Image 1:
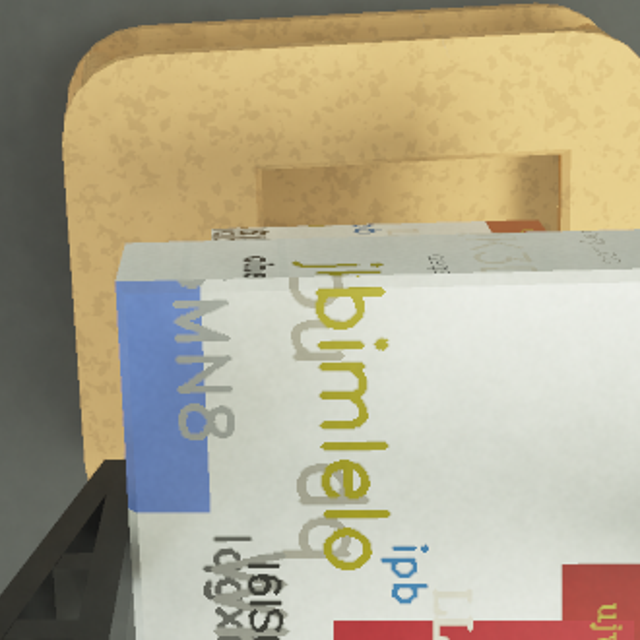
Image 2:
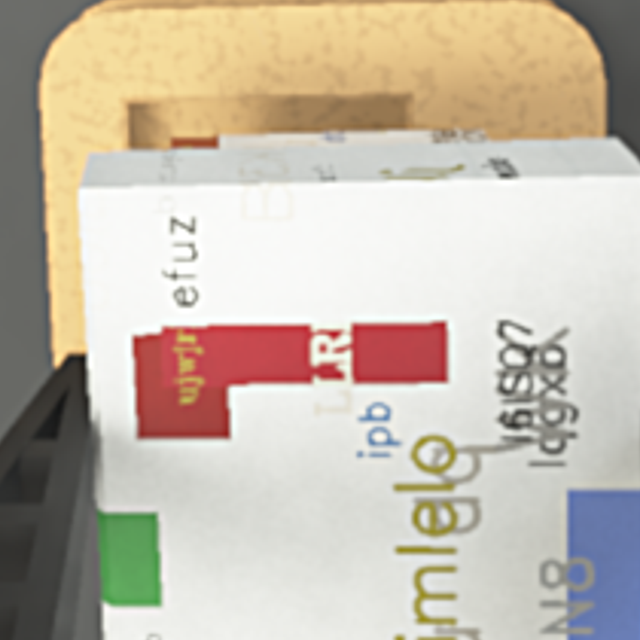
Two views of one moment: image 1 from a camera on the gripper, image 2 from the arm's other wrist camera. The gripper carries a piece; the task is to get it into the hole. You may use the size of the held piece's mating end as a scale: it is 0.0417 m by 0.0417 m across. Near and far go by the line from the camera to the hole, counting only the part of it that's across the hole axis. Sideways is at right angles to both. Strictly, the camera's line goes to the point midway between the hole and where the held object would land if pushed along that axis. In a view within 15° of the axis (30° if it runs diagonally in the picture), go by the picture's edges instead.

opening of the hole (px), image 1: (414, 303)
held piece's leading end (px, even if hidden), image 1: (376, 373)
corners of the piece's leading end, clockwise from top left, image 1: (221, 234), (527, 226), (529, 510), (234, 512)
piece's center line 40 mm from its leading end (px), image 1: (409, 517)
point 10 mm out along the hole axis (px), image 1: (427, 332)
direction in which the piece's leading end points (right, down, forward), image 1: [0.10, -0.18, 0.98]
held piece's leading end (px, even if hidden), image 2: (327, 275)
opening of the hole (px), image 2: (268, 237)
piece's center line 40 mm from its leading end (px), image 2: (358, 413)
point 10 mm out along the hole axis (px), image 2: (266, 257)
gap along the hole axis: 20.3 mm
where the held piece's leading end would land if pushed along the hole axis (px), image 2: (326, 233)
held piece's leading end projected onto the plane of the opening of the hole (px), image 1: (353, 311)
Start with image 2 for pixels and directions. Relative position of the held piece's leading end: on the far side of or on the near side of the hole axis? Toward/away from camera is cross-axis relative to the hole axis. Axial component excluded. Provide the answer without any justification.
near side
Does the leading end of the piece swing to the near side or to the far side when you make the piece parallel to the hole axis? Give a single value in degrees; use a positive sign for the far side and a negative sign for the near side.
4
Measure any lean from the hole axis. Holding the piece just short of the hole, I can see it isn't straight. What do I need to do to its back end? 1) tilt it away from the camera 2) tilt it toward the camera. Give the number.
2
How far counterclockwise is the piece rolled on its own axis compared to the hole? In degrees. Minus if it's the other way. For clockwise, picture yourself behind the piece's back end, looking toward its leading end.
0
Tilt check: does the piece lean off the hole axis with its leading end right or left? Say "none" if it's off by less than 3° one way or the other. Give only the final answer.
left
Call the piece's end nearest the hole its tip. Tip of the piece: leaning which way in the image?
Left
